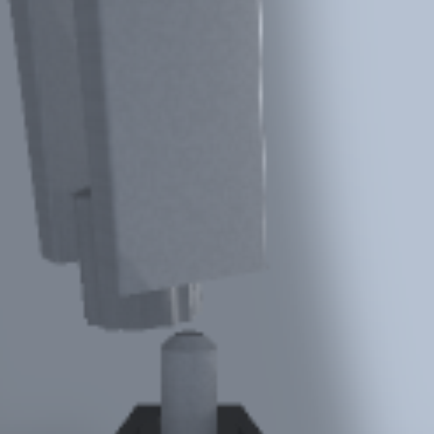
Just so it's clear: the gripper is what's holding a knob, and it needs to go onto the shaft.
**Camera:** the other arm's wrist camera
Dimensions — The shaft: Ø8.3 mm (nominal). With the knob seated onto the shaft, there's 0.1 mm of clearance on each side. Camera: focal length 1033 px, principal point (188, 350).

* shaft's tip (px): (189, 333)
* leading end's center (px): (143, 314)
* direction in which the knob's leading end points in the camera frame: [0.07, 0.95, 0.30]
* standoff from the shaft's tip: 2.6 mm
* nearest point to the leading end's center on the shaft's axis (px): (189, 316)
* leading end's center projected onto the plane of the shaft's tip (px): (144, 332)
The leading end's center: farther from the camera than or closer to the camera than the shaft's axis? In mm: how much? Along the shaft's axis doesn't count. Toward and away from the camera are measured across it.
Unclear from this view: somewhere between 1.0 mm closer and 11.0 mm farther. A closer look or another angle would help.
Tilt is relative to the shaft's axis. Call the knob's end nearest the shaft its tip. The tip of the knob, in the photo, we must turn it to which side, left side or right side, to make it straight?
left
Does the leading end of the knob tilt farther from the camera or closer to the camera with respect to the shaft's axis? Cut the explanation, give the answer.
farther
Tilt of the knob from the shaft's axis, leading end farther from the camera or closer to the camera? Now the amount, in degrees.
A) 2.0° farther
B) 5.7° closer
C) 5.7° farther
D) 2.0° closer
C
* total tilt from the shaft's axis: 6.9°
